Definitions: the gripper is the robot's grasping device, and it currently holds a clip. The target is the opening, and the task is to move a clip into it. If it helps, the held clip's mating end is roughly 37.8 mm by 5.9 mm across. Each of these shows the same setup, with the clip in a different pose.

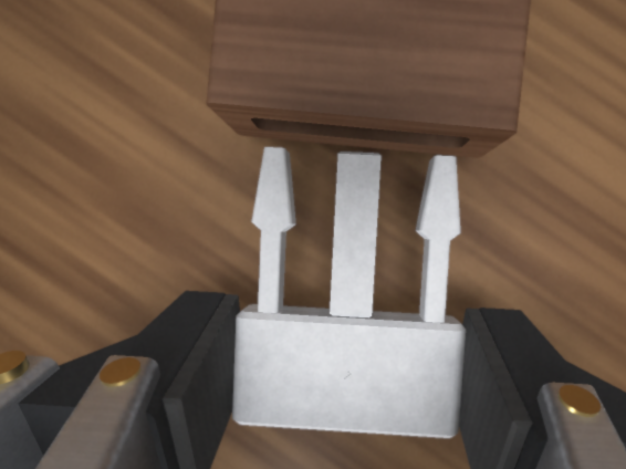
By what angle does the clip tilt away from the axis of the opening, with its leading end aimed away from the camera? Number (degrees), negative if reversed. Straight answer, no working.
-2
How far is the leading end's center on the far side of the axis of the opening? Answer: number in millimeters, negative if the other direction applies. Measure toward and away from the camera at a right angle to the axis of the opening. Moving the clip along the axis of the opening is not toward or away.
0
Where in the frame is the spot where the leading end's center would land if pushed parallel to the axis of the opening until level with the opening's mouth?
(361, 133)
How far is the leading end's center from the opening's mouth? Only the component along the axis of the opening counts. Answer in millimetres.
4 mm

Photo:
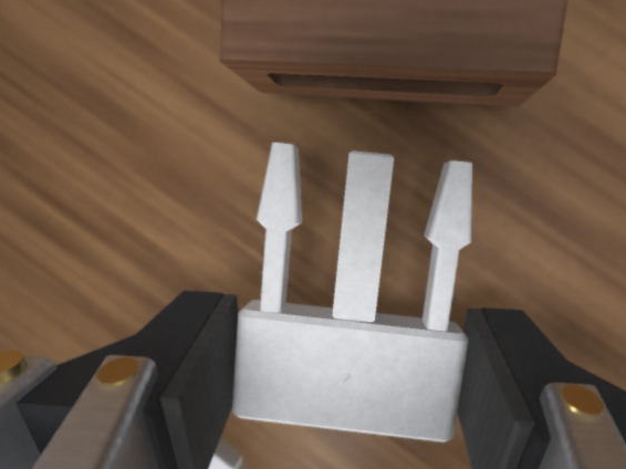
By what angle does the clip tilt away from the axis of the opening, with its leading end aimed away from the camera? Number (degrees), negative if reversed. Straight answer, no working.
0
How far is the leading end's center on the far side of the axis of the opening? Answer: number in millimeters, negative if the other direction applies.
0
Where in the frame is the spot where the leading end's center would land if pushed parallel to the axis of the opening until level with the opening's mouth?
(378, 83)
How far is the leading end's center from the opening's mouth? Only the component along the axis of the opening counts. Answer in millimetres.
12 mm

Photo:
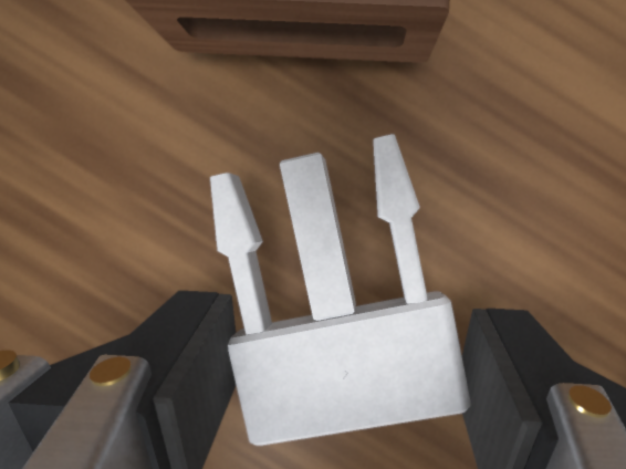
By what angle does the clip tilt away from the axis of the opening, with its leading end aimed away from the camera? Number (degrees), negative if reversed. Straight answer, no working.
2
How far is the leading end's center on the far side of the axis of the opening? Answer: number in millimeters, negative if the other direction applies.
1
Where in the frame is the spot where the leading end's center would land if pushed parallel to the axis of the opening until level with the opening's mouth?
(308, 38)
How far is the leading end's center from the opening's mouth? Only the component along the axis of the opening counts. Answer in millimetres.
22 mm

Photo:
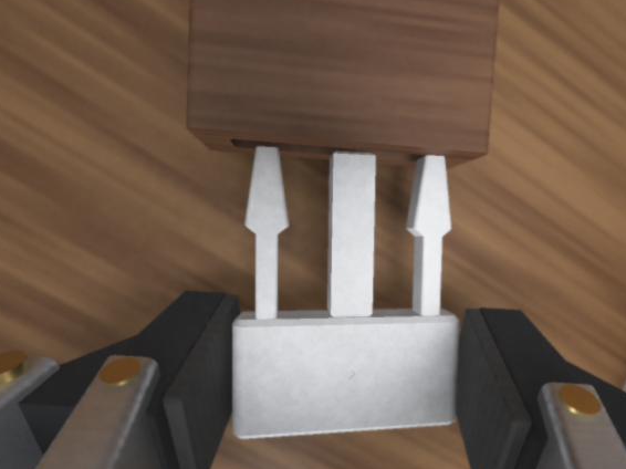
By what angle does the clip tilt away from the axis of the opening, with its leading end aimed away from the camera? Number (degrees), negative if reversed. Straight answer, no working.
0
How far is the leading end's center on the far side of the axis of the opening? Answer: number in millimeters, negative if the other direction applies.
-2
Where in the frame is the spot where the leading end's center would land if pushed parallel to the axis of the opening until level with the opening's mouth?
(352, 150)
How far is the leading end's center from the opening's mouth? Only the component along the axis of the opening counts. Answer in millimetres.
1 mm

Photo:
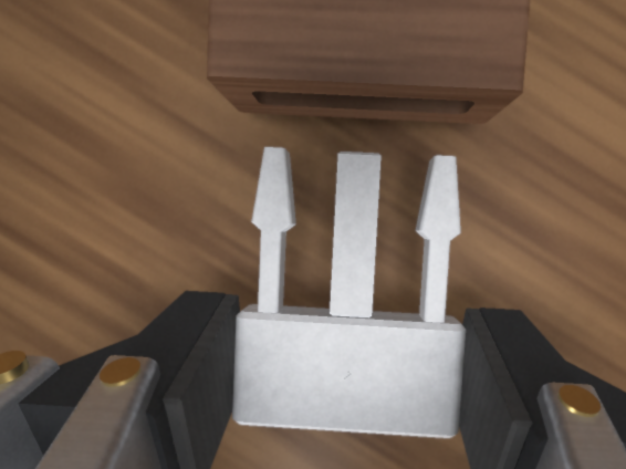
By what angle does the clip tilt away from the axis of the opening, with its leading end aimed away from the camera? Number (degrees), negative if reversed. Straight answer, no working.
0
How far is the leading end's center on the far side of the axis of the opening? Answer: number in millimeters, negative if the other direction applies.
0
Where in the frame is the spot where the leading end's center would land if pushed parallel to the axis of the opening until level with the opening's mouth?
(362, 103)
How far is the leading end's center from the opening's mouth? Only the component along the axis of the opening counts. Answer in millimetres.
9 mm
